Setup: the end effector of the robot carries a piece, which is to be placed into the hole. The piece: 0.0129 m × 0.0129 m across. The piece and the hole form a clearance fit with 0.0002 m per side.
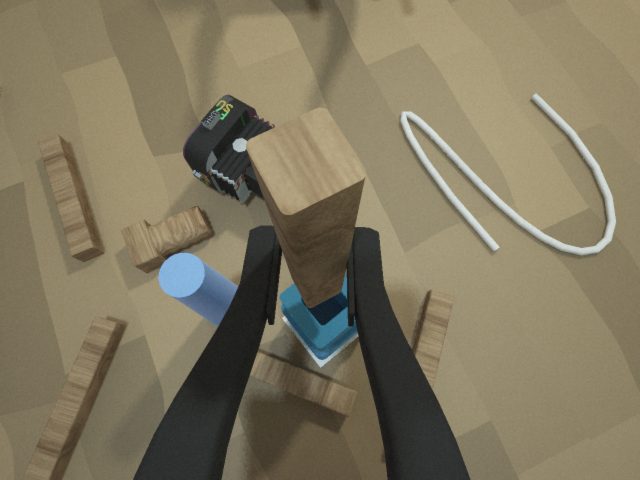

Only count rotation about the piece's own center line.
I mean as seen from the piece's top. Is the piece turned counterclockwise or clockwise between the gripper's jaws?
Counterclockwise
